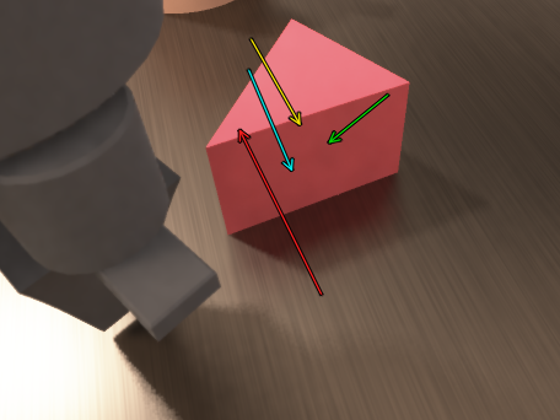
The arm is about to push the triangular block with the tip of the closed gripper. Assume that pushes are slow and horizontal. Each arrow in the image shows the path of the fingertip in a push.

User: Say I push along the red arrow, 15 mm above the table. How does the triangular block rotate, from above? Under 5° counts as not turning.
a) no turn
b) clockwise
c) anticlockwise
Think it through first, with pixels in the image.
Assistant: The push goes from (321, 294) to (239, 130).
In the image, it goes mostly up.
The center of mass is at (307, 126). Projected to the push's height, it's at (308, 140).
The push's line passes left of the center of mass.
Pushing up, left of the center of mass, turns it clockwise.
Answer: b
